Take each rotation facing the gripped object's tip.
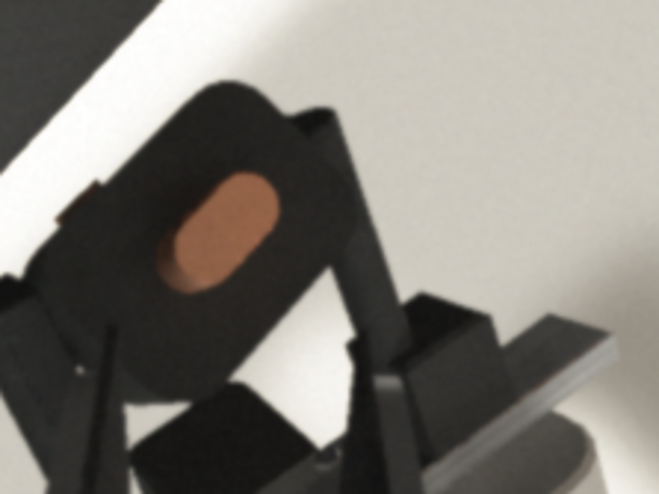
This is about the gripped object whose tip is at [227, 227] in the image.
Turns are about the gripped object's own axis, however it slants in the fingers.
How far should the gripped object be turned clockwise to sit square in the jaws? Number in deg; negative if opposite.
15
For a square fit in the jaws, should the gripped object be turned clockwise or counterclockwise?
clockwise
